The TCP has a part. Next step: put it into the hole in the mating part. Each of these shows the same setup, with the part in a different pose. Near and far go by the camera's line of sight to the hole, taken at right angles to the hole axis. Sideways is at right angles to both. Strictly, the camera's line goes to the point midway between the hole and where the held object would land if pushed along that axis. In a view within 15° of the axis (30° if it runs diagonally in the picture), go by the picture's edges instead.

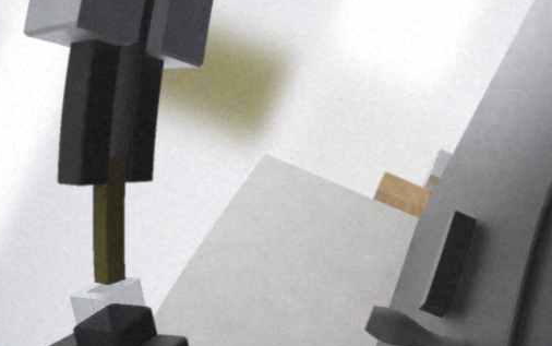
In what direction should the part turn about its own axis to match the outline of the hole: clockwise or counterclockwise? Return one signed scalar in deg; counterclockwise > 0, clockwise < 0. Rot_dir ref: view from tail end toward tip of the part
+2

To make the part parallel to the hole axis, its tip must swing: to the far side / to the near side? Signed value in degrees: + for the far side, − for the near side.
+1

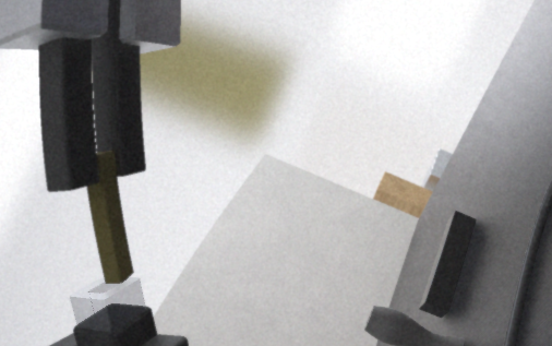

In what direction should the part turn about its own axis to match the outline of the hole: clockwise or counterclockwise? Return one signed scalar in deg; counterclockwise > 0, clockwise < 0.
-11

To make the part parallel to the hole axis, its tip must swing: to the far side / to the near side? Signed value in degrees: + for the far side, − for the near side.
-2

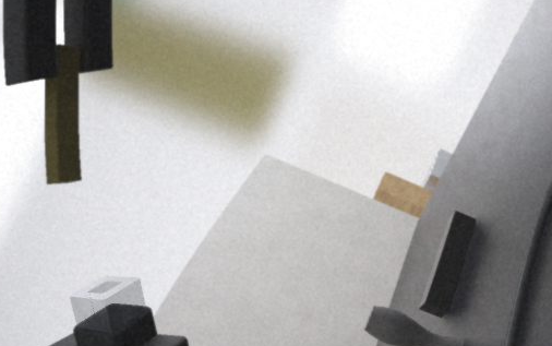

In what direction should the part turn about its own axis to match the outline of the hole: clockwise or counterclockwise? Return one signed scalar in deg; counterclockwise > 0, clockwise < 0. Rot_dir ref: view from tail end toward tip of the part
+1

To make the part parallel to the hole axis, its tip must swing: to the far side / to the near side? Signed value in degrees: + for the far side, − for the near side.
+9

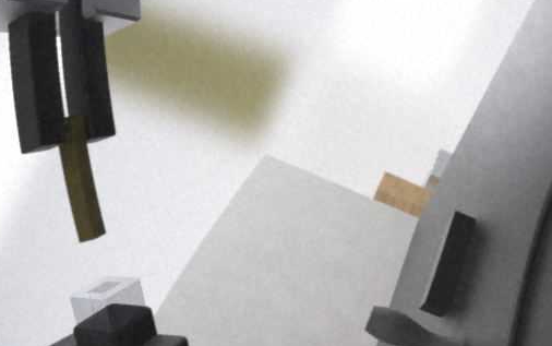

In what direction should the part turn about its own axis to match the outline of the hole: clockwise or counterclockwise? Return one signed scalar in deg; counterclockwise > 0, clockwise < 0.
-19

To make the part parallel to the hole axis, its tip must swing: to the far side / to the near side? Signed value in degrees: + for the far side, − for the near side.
+6

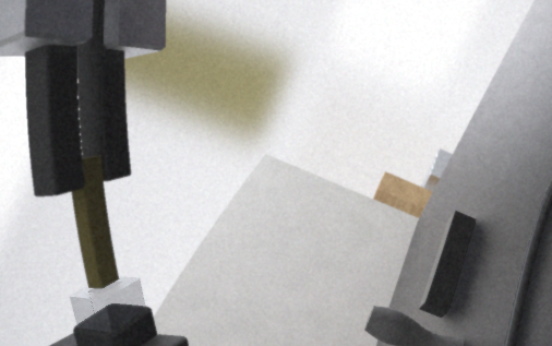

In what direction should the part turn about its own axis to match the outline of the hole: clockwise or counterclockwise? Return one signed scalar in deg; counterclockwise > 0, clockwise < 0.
0

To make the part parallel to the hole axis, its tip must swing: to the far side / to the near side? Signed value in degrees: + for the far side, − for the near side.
0

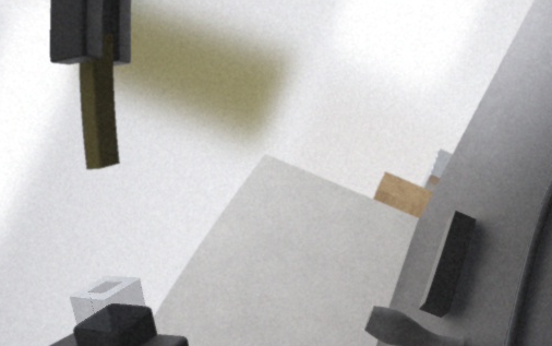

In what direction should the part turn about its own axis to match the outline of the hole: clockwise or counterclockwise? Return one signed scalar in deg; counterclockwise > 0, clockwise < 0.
0

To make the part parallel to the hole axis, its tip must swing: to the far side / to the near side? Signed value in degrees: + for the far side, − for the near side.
-2

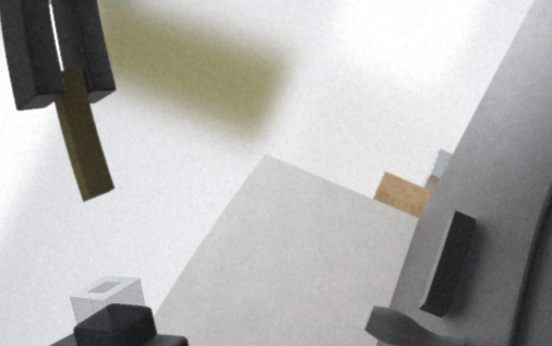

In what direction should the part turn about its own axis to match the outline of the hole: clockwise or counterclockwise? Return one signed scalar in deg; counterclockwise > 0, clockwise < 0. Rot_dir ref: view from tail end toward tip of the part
+20

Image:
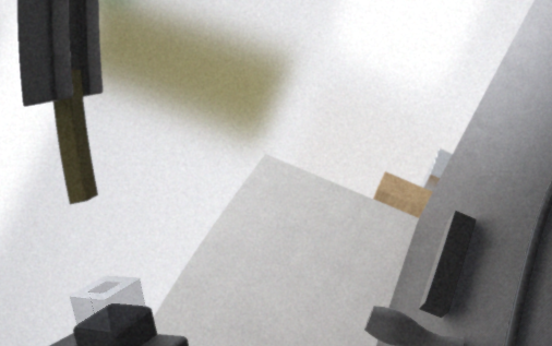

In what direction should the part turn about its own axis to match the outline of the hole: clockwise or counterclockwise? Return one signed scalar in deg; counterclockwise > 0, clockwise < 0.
-19

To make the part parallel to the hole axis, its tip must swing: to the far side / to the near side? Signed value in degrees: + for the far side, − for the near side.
0
